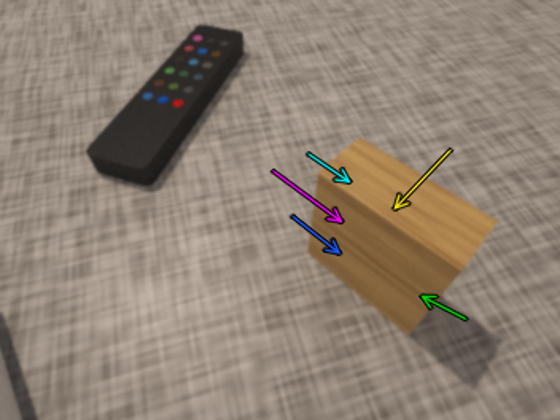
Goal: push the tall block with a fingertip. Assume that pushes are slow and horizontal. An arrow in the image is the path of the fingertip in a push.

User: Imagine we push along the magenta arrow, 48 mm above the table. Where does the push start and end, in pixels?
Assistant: From (273, 171) to (341, 221)

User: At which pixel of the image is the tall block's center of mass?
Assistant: (384, 239)

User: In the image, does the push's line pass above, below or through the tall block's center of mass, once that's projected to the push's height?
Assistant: Below it

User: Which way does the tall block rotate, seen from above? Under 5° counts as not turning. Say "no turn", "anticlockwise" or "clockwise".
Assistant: anticlockwise
